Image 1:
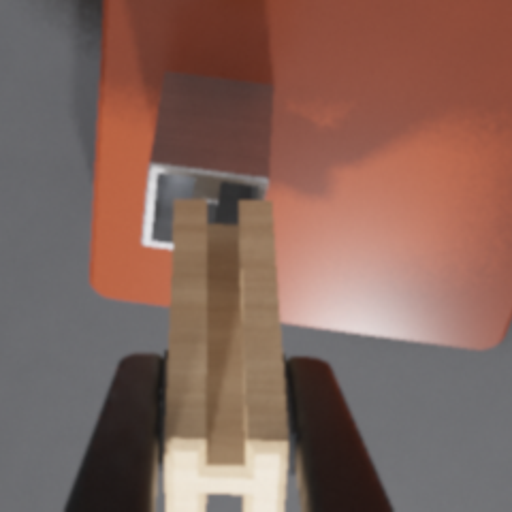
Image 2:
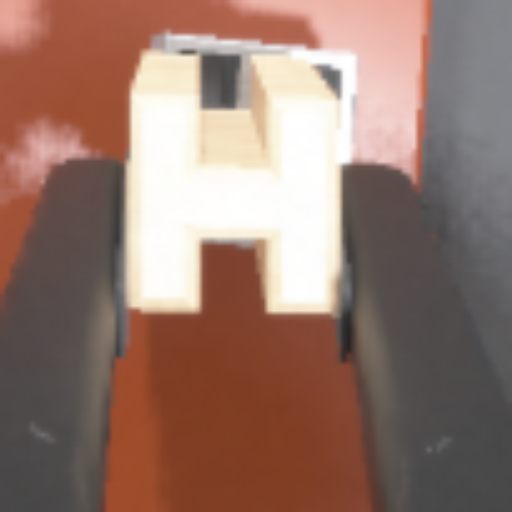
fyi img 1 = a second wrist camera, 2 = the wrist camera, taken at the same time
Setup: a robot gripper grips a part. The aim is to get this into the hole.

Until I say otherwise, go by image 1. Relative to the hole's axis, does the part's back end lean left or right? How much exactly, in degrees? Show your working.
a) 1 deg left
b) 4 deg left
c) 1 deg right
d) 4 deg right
Tip at (222,231)
30 mm back along its center line: (224,395)
If it were straight, that would be at (206,404)
The difference has a component of 16.9 px right
At about 7.77 px/mm, that's 16.9 / 7.77 = 2.2 mm
Its back end leans asin(2.2 / 30) = 4° that way, so its tip points left
=> d
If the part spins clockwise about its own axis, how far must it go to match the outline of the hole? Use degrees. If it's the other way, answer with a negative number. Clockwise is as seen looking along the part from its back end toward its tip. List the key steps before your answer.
Across its tip, its midline runs from (181,230) to (263,232)
Matched to the hole, that would run from (181,228) to (263,234)
So it's rolled about 5° counterclockwise
=> 5
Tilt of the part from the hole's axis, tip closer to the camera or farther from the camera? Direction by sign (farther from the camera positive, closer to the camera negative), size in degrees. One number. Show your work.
If it were straight, the part would be seen about 48° from end-on
It's seen about 44° from end-on
Its back end leans 48 - 44 = 4° closer to the camera, so its tip points farther from the camera
=> 4
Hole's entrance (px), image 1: (203,214)
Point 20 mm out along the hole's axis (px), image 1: (191,321)
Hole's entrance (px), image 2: (254,143)
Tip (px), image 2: (223,135)
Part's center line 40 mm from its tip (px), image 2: (232,198)
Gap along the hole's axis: 2.5 mm
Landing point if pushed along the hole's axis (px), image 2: (220,134)
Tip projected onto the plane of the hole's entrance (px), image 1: (223,219)
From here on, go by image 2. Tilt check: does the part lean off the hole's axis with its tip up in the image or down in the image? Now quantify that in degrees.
Up, 4 deg
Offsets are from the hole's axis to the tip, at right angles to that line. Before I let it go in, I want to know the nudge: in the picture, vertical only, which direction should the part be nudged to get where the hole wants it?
Down
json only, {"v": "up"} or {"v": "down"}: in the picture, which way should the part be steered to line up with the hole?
{"v": "down"}
